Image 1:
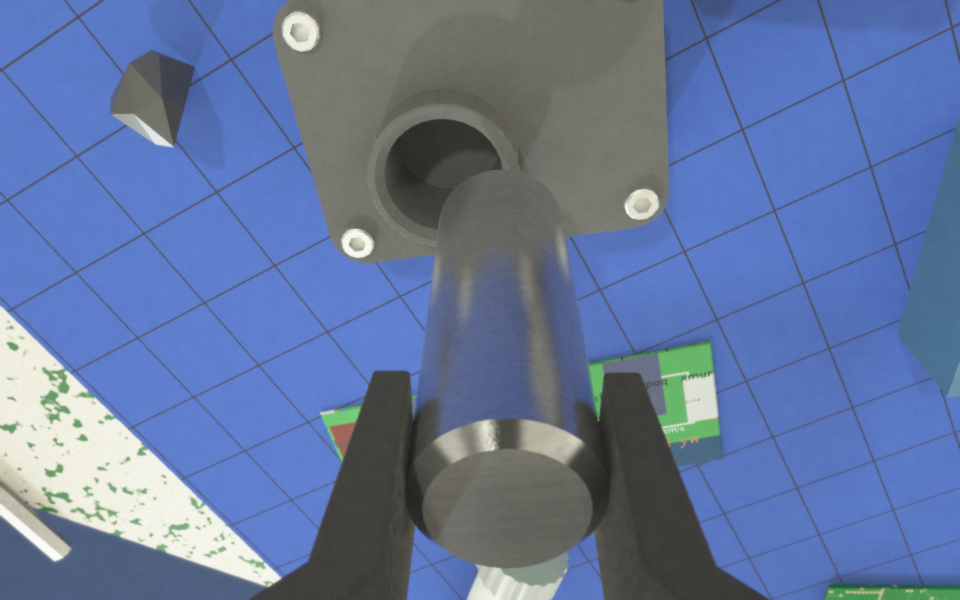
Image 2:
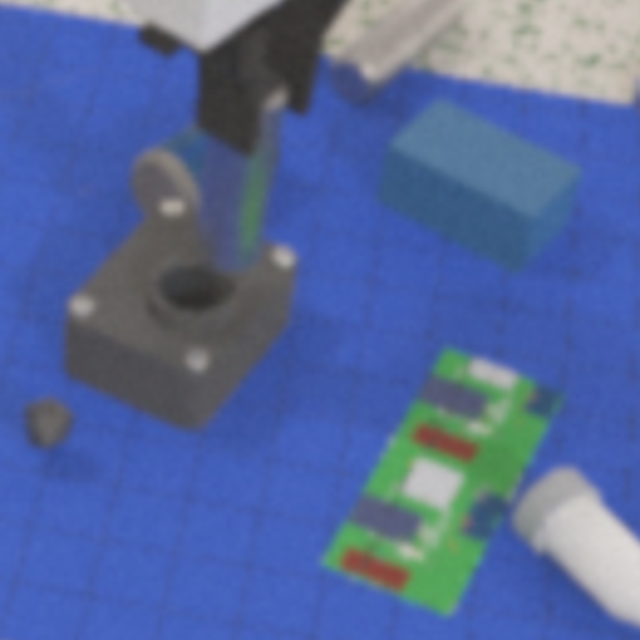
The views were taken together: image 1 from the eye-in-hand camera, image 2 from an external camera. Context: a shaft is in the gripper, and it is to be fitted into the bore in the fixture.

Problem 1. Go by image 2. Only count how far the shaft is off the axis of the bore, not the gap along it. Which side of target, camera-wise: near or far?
Far.
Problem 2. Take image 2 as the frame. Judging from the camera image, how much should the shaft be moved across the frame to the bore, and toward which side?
9.0 mm toward the left
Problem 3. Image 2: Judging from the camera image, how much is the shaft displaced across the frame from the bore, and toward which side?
9.0 mm toward the right
